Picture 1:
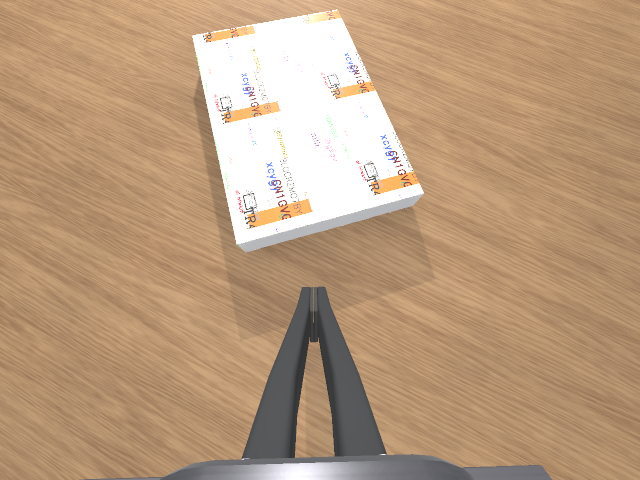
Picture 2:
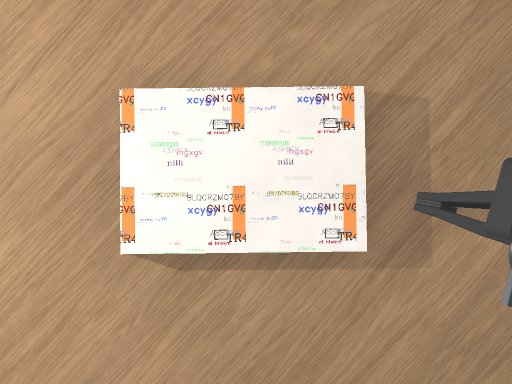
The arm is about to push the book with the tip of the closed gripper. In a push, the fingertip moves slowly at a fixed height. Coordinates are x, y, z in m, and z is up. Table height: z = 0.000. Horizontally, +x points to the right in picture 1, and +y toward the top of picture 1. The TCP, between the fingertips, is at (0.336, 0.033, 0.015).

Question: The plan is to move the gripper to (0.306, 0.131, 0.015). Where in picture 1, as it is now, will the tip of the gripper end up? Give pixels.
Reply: (277, 177)

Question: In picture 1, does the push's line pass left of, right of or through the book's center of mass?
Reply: Left of it

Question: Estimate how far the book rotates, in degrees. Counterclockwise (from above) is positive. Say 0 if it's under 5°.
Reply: -10
